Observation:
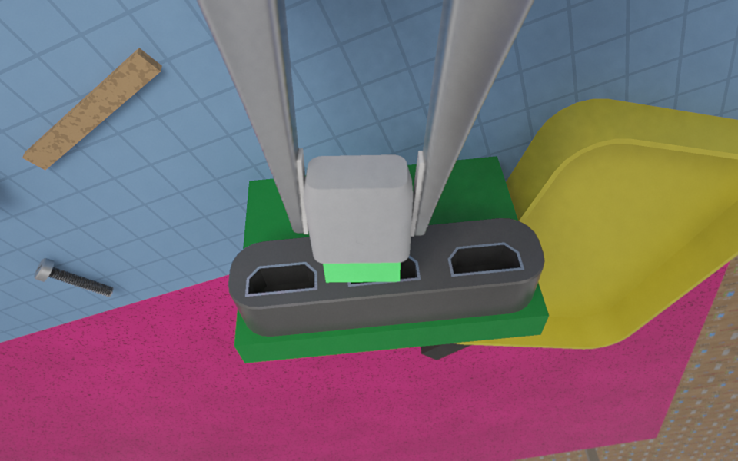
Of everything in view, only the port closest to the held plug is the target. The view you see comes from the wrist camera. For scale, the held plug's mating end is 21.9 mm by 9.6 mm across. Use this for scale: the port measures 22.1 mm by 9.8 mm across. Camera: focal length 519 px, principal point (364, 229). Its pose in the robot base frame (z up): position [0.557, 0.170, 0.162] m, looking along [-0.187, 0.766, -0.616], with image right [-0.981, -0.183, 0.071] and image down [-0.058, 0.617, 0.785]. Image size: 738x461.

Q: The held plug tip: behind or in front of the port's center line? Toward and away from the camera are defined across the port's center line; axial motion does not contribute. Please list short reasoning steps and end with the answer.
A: Leading end at (362, 269), port at (382, 268)
Gap along the axis ≈ 13.1 mm
Pushed straight in, it lands at (365, 291)
Its miss has a component of 20.9 px toward the viewer
Scale that way ≈ 2.58 px/mm
Offset = 20.9 / 2.58 = 8.1 mm
=> in front
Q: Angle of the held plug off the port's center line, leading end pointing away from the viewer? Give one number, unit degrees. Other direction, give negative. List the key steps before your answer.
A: Leading end at (362, 269)
30 mm back along its center line: (358, 202)
If it were straight, that would be at (354, 205)
The difference has a component of 2.3 px away from the viewer
At about 2.92 px/mm, that's 2.3 / 2.92 = 0.8 mm
Its rear end leans asin(0.8 / 30) = 2° that way, so its leading end points toward the viewer
=> -2
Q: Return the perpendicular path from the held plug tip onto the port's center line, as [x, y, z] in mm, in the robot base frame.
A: [-6.0, -1.6, -8.1]
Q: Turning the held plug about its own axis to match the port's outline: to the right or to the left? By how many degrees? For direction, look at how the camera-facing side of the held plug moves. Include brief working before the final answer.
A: Across its leading end, its midline runs from (327, 269) to (399, 268)
Matched to the port, that would run from (327, 271) to (398, 266)
So it's rolled about 4° to the left
=> 4° right
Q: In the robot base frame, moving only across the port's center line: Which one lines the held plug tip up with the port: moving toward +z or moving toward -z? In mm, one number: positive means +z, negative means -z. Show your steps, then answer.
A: Move to the right ≈ 6.3 mm, along [-0.97, -0.25, 0.00]
Move away from the viewer ≈ 8.1 mm, along [0.00, 0.00, -1.00]
z: 6.3 × 0.0 + 8.1 × -1.0 = -8.1 mm
=> -8.1
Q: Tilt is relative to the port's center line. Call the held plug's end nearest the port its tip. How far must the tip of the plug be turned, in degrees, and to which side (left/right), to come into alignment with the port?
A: 2 degrees, right
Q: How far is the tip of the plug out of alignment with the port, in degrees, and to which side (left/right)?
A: 2 degrees, left
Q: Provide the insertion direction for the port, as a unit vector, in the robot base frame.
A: [-0.25, 0.97, 0.00]
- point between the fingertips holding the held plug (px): (359, 228)
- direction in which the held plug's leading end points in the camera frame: [0.03, 0.64, 0.77]
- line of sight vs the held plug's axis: 35°
